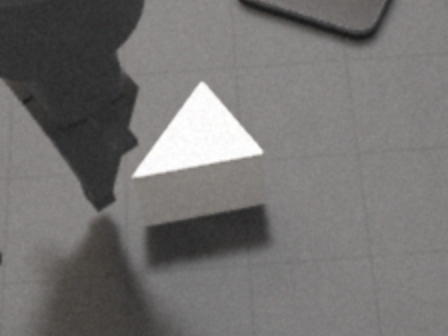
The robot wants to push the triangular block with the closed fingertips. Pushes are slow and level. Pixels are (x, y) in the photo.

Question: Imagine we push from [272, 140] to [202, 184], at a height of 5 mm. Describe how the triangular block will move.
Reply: It slides along with almost no turn.
